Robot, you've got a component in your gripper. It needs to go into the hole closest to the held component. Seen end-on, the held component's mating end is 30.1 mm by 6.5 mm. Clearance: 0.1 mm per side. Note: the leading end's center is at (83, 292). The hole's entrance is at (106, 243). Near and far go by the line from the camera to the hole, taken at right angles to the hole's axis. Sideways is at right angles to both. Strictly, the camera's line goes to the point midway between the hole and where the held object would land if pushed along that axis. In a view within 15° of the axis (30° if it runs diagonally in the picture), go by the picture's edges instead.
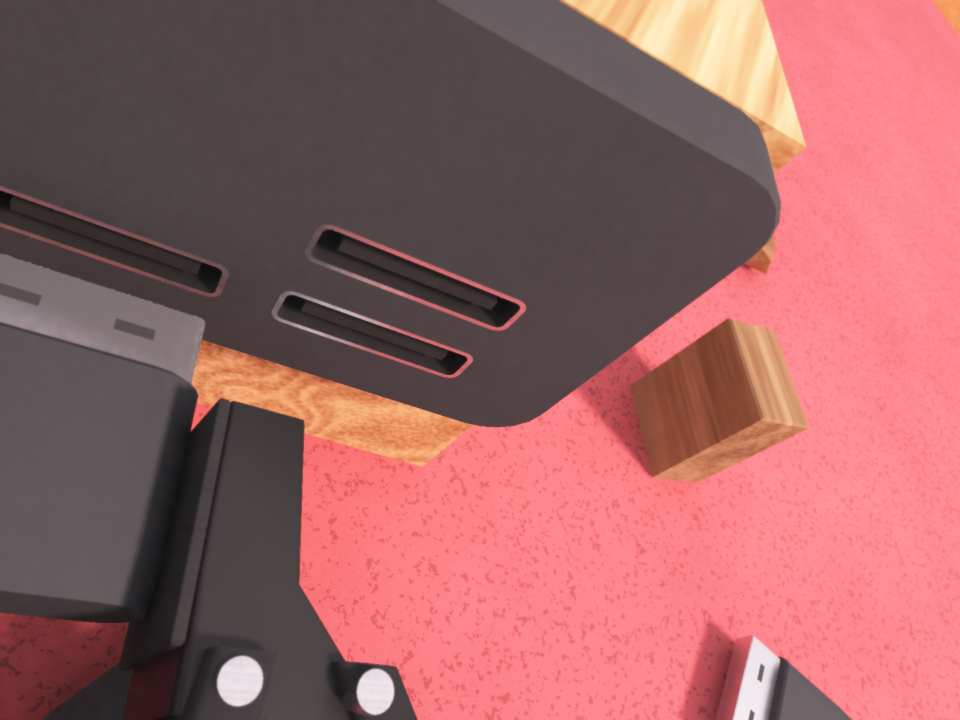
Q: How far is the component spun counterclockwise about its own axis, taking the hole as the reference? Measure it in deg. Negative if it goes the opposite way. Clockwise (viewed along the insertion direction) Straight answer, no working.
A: -6
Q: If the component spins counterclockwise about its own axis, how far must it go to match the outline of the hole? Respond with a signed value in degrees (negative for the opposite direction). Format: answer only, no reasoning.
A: 6
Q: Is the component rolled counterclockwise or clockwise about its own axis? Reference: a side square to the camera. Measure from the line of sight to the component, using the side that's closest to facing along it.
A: Clockwise
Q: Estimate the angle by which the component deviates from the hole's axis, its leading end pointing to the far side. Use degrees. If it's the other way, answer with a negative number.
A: -1
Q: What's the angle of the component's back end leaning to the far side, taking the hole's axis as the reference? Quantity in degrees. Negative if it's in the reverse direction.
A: 1
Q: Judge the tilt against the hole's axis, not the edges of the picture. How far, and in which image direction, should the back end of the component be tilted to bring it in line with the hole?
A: 4° to the left
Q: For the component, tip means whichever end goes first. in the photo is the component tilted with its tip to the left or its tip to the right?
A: left
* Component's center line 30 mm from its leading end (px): (7, 518)
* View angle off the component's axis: 59°
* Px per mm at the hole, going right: 8.3
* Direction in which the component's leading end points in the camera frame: [0.00, -0.86, 0.51]
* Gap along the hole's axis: 8.6 mm
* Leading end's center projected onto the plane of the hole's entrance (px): (106, 243)
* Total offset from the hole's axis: 0.1 mm
